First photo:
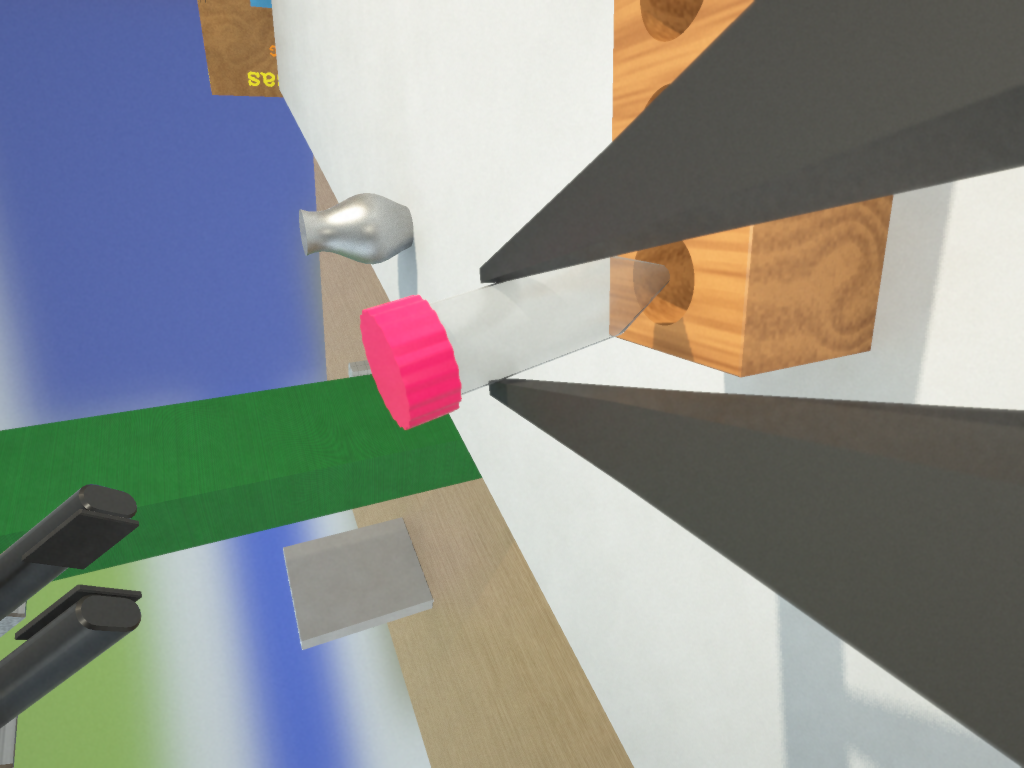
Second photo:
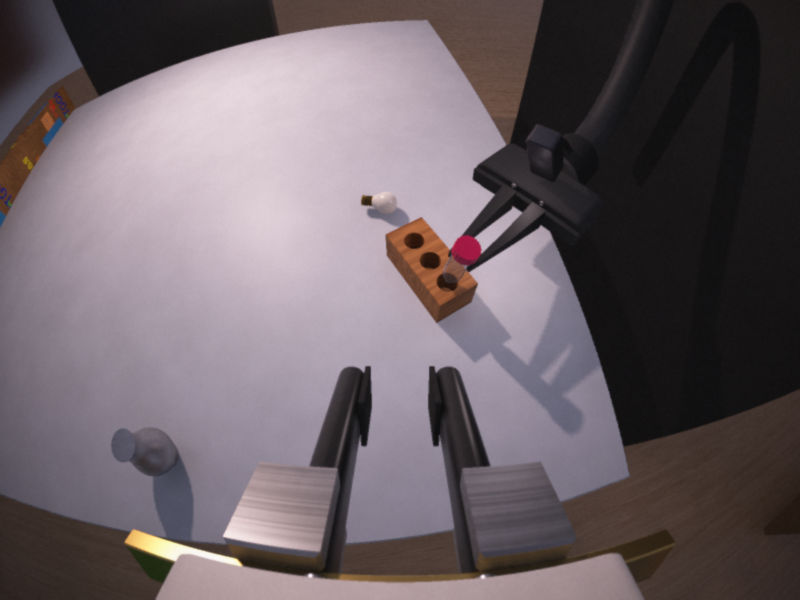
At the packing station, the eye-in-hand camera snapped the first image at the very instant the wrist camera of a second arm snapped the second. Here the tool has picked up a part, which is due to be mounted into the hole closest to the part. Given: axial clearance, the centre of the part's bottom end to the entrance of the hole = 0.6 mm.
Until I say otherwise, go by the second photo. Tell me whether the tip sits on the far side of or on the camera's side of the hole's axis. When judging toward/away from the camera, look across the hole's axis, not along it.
Far side
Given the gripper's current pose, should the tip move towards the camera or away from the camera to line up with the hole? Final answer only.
Towards
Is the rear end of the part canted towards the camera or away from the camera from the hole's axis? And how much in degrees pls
4.8° towards
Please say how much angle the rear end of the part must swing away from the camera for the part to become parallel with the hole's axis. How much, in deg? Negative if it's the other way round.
+4.8
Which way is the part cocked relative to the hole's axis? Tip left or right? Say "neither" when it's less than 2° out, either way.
Left
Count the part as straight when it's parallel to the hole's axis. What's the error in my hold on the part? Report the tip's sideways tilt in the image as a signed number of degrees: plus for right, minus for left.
-9.2°
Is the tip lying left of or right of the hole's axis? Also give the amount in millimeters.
0.0 mm
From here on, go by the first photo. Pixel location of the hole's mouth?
(661, 278)
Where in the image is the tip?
(662, 274)
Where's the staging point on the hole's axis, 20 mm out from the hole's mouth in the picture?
(587, 286)
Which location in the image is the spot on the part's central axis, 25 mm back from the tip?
(572, 306)
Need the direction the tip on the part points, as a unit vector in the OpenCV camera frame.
[0.86, -0.33, 0.39]
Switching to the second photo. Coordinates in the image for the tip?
(447, 280)
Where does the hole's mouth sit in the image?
(447, 282)
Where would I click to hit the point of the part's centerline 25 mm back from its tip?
(454, 269)
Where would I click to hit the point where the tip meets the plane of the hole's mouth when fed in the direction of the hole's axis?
(447, 280)
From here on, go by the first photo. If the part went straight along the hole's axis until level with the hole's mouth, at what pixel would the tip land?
(664, 274)
